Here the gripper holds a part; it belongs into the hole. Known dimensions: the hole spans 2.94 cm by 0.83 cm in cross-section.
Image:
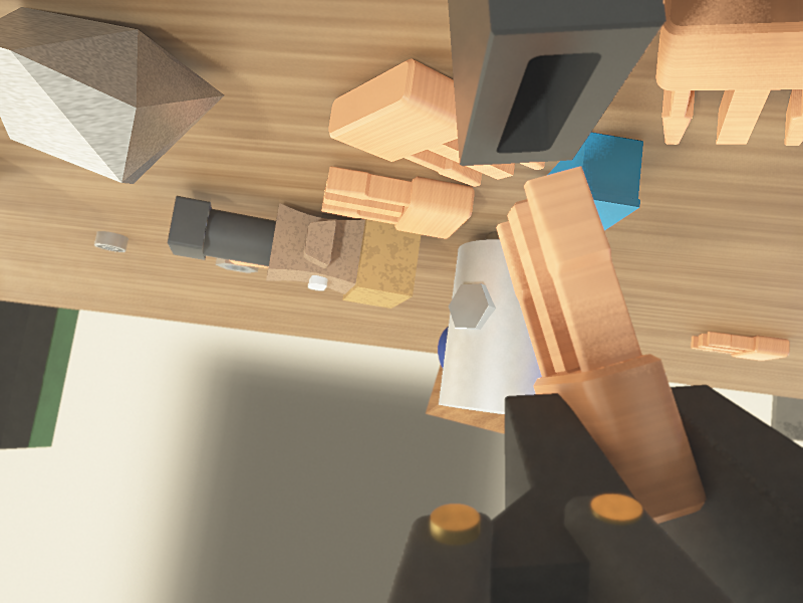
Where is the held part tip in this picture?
(534,200)

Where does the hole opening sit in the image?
(541,110)

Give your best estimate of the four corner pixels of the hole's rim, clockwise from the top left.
(530,55), (604,51), (549,151), (494,153)

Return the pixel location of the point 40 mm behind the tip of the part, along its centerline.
(615,459)

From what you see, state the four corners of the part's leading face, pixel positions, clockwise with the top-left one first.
(527,180), (582,165), (539,216), (495,228)

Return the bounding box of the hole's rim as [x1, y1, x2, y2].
[494, 51, 604, 153]

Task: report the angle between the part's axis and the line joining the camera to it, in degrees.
78°

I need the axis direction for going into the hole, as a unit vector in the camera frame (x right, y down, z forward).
[-0.06, -0.99, 0.14]

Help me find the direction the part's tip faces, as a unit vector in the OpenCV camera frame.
[-0.27, -0.96, 0.11]

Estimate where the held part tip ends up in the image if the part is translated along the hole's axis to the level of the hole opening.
(529,152)

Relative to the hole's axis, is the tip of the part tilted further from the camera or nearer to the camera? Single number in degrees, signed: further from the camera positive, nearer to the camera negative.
-4

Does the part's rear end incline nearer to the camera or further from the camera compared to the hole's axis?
further

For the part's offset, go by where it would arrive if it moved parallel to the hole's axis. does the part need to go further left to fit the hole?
no

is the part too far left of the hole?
yes

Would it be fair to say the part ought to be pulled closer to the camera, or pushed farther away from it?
pulled

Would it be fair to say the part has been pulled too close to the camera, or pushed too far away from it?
pushed

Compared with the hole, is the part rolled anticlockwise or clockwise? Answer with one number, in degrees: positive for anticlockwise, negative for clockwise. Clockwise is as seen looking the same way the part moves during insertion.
-1

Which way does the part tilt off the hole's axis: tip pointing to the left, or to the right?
left

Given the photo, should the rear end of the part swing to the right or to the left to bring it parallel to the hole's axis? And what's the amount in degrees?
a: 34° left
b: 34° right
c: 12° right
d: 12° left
d
